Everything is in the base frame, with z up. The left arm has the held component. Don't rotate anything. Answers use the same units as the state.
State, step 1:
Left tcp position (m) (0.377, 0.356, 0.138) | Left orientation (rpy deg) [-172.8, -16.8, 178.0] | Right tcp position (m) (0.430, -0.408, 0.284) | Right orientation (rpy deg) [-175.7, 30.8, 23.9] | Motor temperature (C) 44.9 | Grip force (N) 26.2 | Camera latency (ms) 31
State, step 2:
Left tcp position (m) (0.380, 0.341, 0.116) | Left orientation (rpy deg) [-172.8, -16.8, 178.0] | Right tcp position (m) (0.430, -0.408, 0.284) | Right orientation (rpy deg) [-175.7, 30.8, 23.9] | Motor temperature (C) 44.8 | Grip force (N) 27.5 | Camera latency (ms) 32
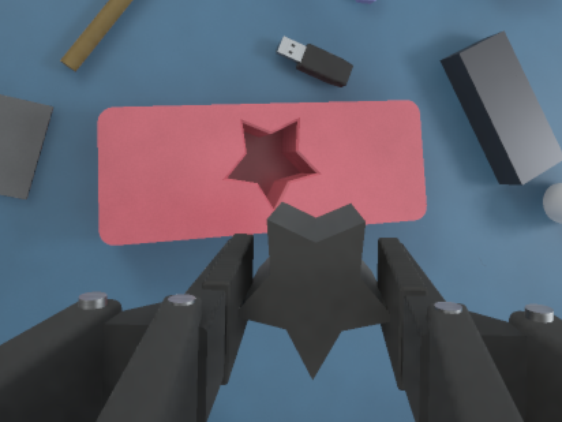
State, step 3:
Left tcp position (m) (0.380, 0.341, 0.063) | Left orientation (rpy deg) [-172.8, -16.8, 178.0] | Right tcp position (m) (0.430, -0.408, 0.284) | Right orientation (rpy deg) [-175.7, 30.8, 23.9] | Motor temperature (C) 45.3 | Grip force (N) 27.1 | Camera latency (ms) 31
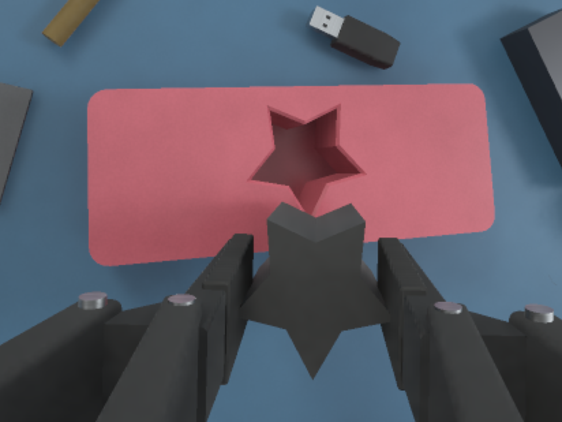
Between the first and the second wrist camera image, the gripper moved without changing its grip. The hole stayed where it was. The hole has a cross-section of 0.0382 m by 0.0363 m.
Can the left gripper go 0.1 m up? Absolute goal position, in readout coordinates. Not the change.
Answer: (0.380, 0.341, 0.163)
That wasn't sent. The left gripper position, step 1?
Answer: (0.377, 0.356, 0.138)
